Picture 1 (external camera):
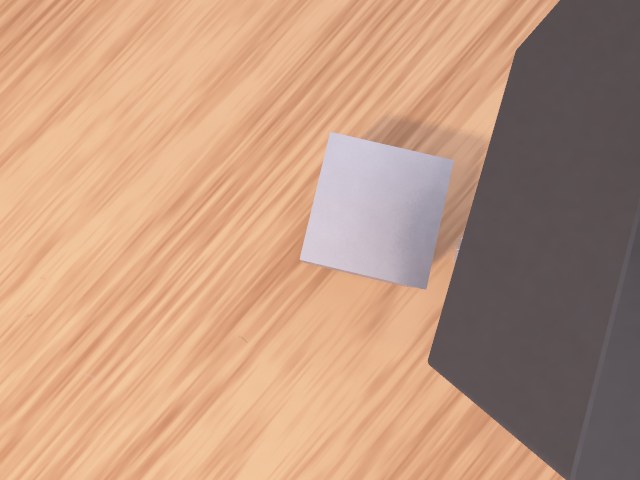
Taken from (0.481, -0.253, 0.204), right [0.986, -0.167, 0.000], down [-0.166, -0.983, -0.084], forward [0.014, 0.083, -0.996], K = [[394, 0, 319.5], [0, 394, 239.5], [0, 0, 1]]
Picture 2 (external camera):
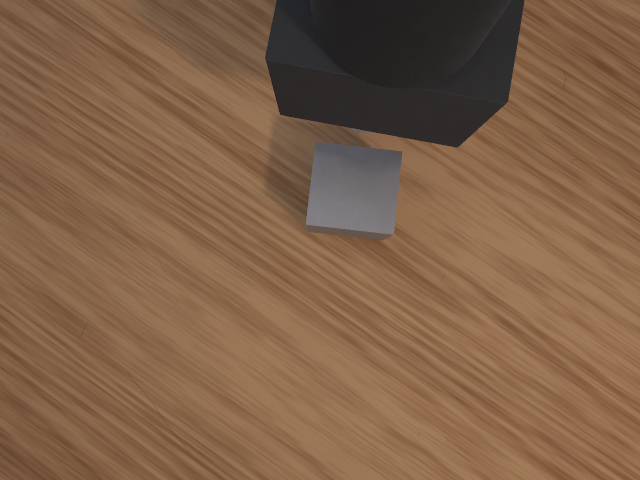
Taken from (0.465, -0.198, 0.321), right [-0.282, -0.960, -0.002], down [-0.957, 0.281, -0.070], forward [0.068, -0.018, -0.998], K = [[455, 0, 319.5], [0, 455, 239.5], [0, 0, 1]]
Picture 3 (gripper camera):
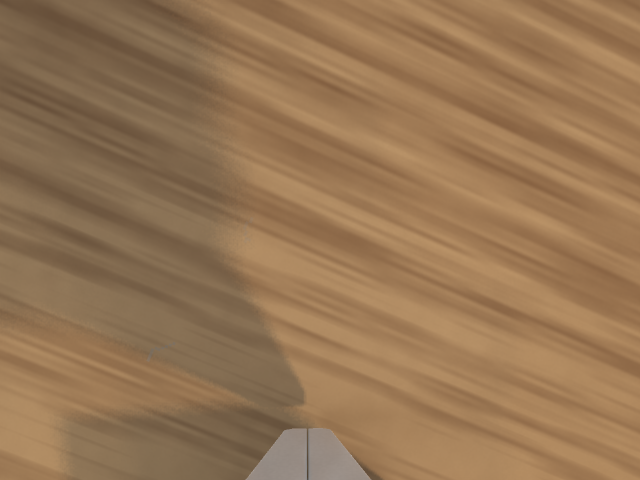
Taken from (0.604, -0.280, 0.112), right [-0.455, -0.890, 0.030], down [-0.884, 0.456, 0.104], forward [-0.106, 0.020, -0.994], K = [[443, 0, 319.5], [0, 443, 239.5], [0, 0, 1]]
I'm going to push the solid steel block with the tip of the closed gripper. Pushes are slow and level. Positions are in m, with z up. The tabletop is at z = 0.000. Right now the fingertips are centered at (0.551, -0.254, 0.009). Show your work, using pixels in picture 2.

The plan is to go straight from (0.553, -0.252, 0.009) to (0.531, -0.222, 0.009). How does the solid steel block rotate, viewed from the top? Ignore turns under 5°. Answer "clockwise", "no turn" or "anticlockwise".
Center of mass: (351, 194)
Path: (359, 128) to (327, 170)
Looking along the push, its line passes 0.024 m right of the center of mass.
Pushing on the right turns it counterclockwise.
Answer: anticlockwise
